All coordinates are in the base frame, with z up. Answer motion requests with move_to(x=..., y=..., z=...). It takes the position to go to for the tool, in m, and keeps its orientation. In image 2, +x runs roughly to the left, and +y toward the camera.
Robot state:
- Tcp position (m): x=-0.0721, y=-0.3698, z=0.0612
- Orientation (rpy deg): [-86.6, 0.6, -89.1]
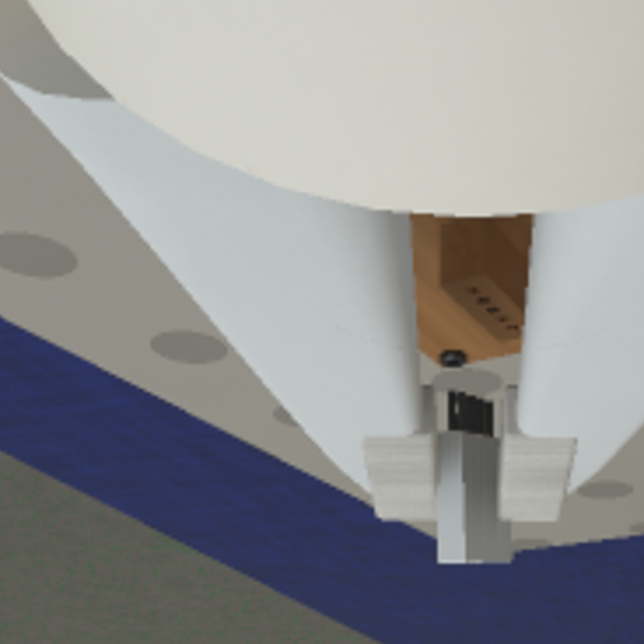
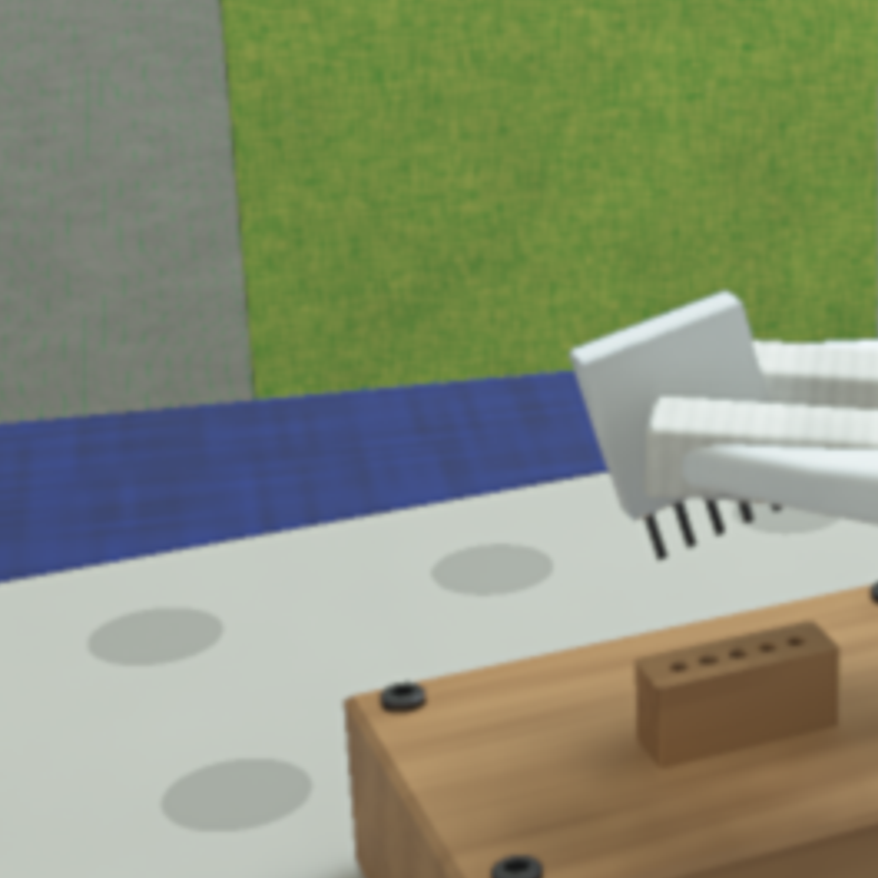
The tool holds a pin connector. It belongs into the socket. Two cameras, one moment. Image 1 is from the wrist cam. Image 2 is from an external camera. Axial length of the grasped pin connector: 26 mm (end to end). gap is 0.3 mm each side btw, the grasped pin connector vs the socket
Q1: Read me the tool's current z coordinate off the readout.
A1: 0.0612
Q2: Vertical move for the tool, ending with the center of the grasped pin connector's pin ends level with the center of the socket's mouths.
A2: move_to(x=-0.0721, y=-0.3698, z=0.0479)
